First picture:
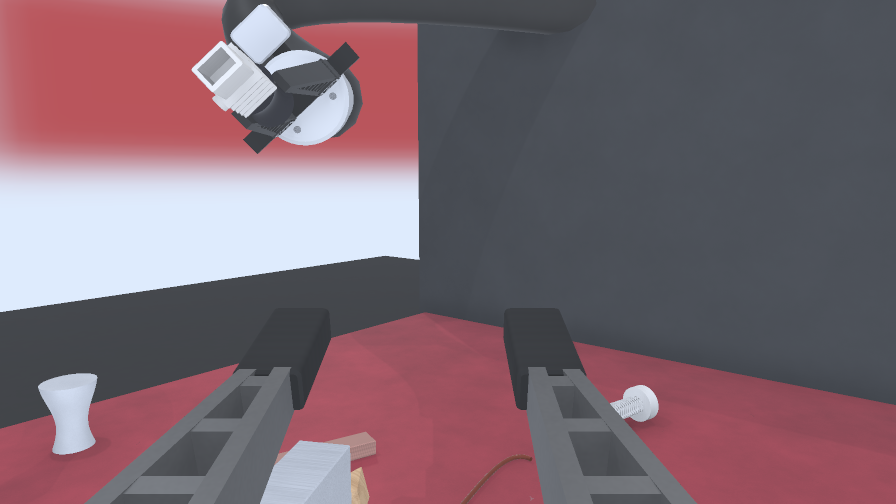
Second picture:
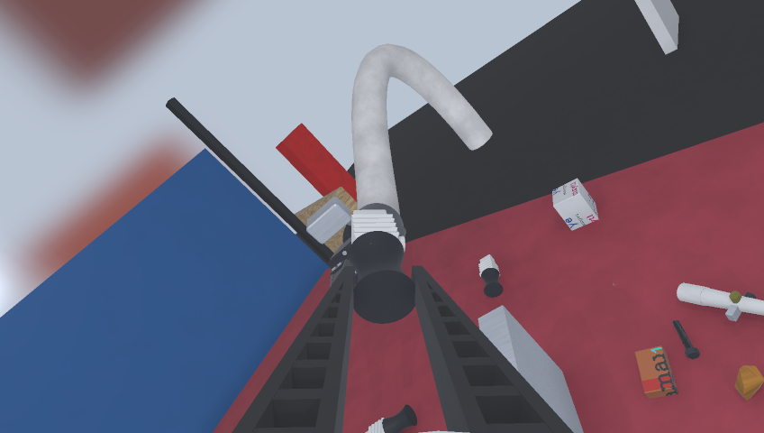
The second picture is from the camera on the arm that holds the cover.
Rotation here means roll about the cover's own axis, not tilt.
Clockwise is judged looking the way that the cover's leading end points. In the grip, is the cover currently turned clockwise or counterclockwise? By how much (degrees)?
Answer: Clockwise, 1.7 degrees
